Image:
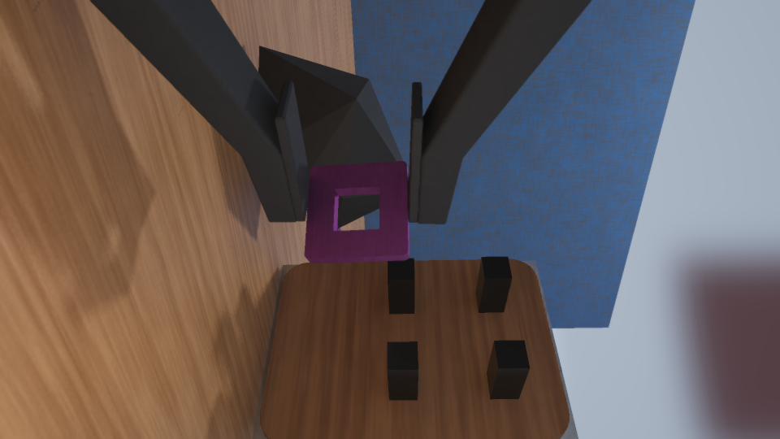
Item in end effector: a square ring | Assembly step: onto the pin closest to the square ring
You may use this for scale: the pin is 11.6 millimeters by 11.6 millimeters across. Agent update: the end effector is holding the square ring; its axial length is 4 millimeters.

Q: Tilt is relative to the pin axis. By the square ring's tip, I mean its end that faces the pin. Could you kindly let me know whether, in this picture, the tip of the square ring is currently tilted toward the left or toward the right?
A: The tip is tilted toward the right.
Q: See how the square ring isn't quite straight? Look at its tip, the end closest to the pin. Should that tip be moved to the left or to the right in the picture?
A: Left
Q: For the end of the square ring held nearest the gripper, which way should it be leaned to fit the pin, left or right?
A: right
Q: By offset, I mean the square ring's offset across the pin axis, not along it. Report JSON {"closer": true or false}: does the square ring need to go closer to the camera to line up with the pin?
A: {"closer": true}
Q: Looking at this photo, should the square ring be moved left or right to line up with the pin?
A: It should be moved right.
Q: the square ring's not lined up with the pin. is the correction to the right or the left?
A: to the right
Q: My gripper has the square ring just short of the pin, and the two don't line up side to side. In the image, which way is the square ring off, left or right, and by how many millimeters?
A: Left, 10.7 mm
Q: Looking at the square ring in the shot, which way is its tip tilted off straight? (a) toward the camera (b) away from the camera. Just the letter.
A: b
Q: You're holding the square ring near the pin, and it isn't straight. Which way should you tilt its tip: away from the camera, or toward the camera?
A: toward
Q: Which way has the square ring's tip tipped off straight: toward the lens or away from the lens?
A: Away from the lens, by 20.1°.
